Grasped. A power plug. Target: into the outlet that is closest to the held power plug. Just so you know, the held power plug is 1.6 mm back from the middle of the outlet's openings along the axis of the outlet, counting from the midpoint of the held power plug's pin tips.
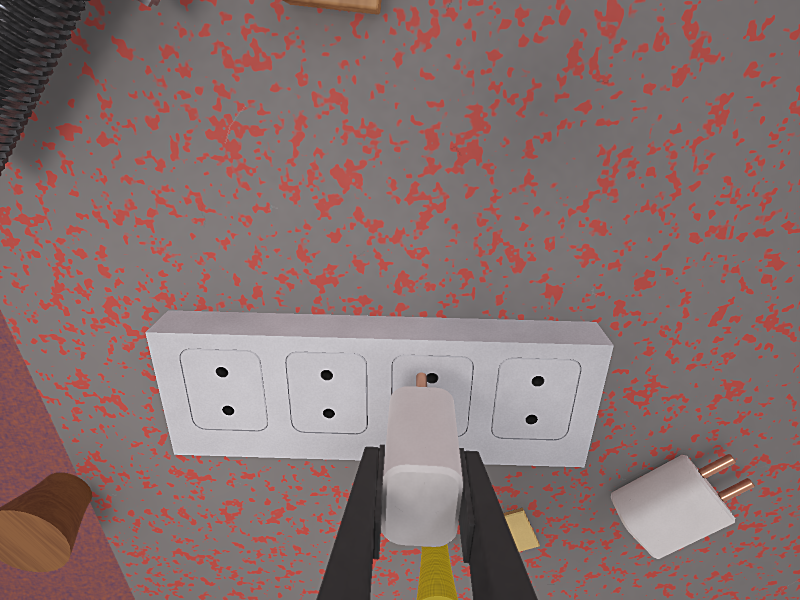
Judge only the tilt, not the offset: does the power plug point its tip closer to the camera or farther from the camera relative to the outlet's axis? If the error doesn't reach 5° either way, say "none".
none

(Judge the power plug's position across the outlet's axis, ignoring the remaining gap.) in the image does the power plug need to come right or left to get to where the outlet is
right

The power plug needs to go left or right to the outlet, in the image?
Right

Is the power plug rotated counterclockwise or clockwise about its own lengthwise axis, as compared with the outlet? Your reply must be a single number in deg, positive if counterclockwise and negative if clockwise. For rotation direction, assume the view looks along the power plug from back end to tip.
-1

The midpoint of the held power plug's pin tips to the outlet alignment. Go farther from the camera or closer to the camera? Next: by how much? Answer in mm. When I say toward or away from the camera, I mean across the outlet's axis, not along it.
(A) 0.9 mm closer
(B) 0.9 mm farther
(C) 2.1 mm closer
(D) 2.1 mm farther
D

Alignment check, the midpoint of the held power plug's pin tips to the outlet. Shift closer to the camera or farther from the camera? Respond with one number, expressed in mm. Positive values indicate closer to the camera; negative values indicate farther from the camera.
-2.1

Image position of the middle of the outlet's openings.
(430, 397)

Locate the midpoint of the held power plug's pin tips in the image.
(420, 396)

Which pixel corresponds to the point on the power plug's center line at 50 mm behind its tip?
(420, 494)

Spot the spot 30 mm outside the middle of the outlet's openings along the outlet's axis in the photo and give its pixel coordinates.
(433, 449)

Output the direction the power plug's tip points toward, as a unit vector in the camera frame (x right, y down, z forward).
[0.03, -0.42, 0.90]

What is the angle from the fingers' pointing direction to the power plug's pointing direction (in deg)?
1°

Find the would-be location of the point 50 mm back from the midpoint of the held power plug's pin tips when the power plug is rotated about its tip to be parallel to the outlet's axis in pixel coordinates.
(422, 494)

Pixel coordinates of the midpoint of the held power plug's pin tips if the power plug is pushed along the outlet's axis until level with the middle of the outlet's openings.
(420, 393)

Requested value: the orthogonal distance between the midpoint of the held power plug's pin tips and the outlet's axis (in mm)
4.9 mm
